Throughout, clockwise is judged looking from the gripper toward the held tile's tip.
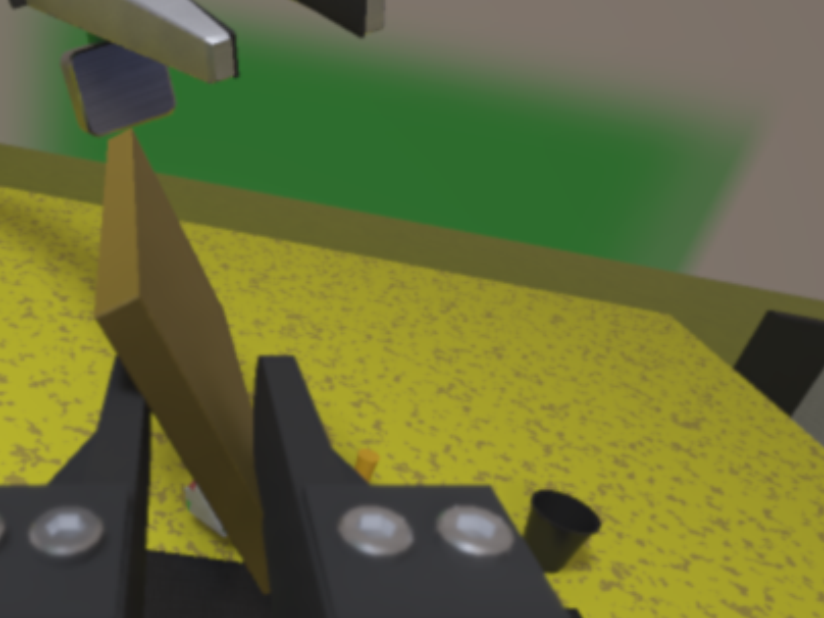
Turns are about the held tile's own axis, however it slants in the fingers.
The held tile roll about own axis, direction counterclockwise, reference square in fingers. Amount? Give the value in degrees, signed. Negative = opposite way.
26
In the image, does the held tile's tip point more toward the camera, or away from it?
Away
